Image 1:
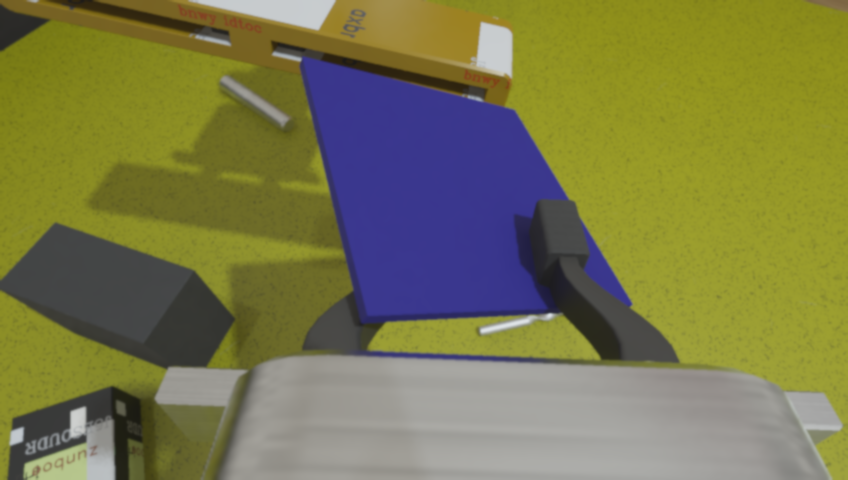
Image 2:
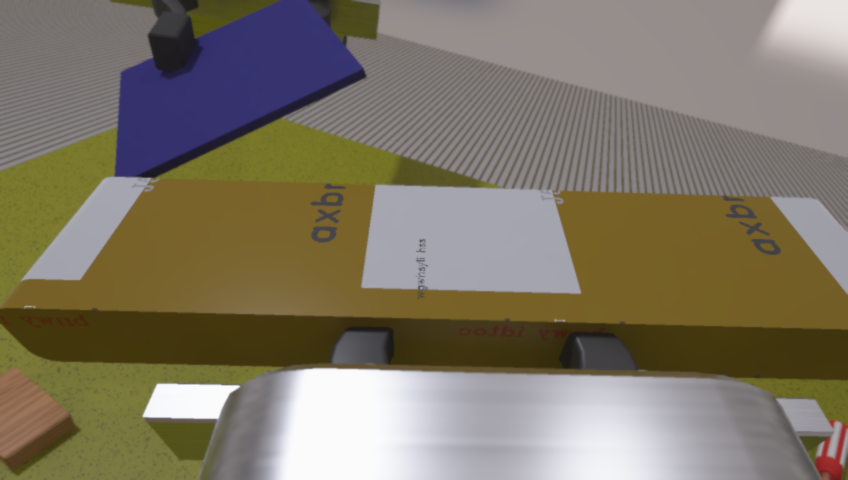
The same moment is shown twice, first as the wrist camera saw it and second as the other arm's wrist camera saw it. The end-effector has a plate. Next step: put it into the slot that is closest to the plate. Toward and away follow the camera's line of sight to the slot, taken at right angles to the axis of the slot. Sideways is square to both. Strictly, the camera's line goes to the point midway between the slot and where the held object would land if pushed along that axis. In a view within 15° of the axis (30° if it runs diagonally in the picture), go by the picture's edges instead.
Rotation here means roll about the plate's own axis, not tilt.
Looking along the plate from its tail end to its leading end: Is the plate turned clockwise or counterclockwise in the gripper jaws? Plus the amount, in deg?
Clockwise, 26°
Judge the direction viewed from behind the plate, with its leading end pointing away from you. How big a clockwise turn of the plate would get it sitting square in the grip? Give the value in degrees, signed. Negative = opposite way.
-26
